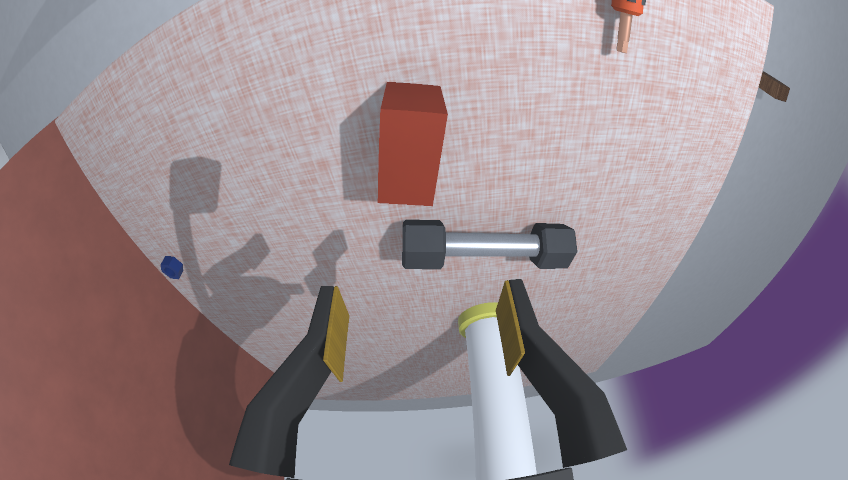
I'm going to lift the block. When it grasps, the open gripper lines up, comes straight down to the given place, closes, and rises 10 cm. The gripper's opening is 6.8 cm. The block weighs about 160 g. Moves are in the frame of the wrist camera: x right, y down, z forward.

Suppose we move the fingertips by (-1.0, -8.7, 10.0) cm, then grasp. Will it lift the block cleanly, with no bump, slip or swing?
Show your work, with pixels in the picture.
Open fingertips: (365, 161) and (454, 158)
Their height above the table: 3.1 cm
Way in: clear.
The fingers overlap it by 2.7 cm from their tips.
Width at the pads: 4.3 cm
Once gripped, the pads press on it head-on.
Weight: about 160 g
Center of mass: (409, 142), 1.4 cm horizontally from the middle of where it's gripped
The pads can hold that.
Answer: Yes

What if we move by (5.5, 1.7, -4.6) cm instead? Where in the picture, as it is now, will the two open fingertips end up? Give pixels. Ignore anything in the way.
(491, 385) and (663, 352)

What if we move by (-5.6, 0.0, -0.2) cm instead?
(235, 296) and (371, 297)

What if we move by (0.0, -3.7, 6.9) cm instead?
(370, 224) and (474, 220)

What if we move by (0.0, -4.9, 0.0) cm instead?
(343, 189) and (499, 184)
